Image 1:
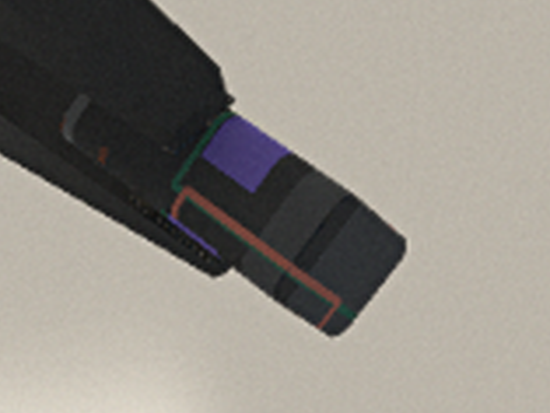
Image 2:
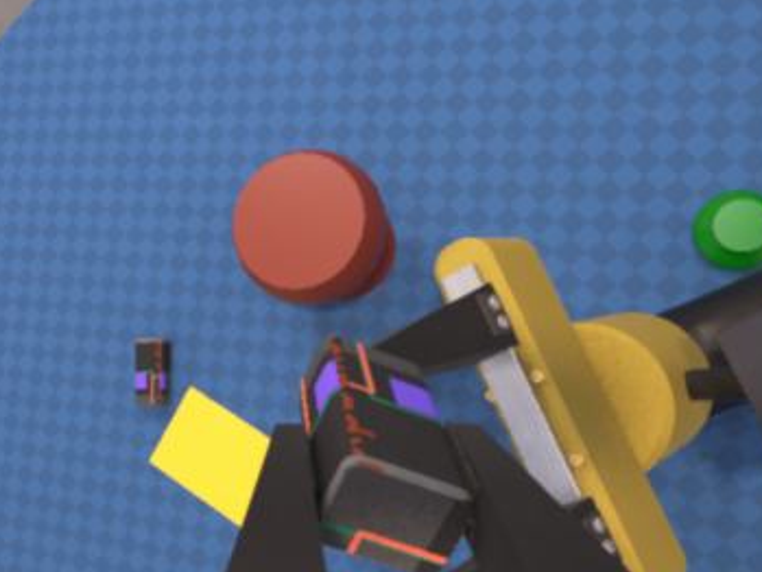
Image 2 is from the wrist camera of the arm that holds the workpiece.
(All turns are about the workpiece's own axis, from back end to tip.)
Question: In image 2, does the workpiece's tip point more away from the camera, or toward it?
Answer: away
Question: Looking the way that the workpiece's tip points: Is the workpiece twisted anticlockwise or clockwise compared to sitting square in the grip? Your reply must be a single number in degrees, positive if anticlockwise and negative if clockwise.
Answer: -21.0
